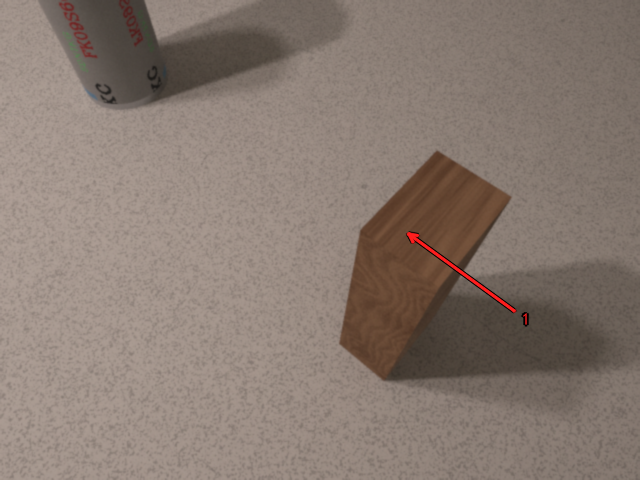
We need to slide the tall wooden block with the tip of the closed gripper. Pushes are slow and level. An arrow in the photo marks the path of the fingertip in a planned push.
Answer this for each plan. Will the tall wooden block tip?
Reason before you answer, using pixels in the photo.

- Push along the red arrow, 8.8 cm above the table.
Center of mass: [405, 287]
Path: [514, 310] to [408, 234]
The push is 8.8 cm up, and the edge of the base is 1.4 cm past the center of mass.
Tipping takes table friction over about 0.2, and most tables have more.
Answer: Yes.
